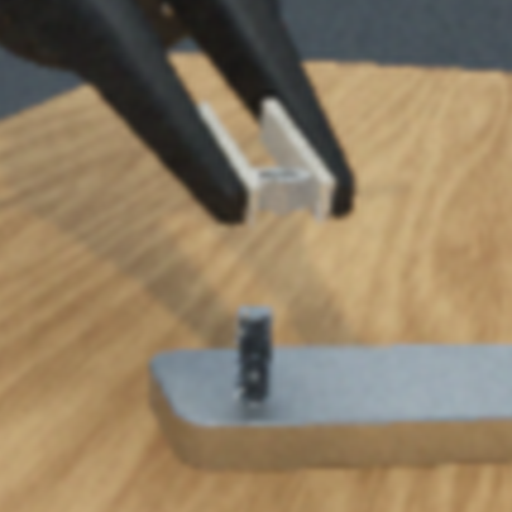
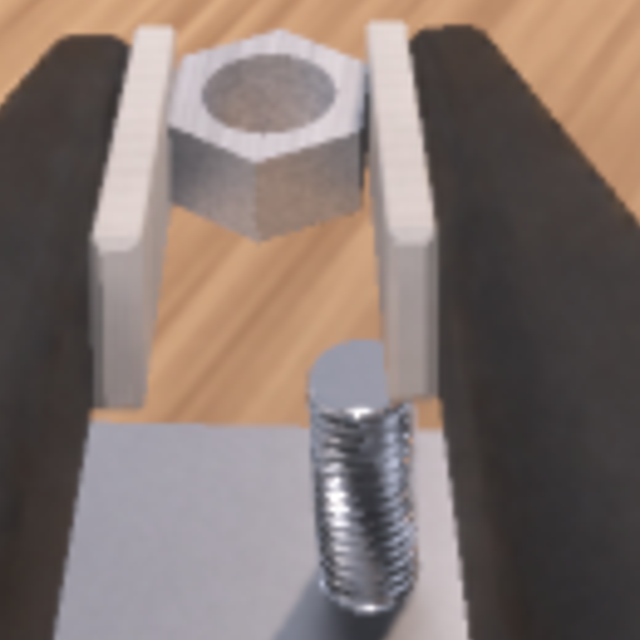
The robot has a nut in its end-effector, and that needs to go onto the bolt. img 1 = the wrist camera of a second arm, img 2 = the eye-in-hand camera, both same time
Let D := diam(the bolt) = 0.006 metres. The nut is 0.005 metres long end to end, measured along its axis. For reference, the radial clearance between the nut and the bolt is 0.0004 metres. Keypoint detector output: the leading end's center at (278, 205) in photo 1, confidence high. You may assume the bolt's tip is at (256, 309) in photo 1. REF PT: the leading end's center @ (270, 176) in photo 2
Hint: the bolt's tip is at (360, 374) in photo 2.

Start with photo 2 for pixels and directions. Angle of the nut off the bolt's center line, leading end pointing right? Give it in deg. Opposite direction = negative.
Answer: -2
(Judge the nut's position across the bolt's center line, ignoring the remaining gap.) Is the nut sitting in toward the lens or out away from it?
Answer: in
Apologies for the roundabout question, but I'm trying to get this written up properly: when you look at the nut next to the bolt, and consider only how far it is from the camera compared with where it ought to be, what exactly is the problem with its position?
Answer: It's too close to the camera
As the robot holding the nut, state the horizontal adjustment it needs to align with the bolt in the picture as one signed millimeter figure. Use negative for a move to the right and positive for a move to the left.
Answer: -4.2 mm
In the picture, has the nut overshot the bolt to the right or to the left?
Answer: It has overshot to the left.
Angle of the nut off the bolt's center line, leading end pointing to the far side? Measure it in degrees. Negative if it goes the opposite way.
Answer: -1
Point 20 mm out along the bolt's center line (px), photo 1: (261, 186)
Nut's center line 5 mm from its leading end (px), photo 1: (278, 175)
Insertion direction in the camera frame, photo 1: [-0.03, 0.98, 0.19]
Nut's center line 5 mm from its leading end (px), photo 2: (269, 94)
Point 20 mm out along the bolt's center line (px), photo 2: (347, 73)
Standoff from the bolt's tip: 16.2 mm
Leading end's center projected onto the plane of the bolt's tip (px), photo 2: (285, 419)
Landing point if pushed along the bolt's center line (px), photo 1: (273, 303)
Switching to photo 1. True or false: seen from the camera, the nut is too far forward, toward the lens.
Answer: False
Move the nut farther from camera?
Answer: No
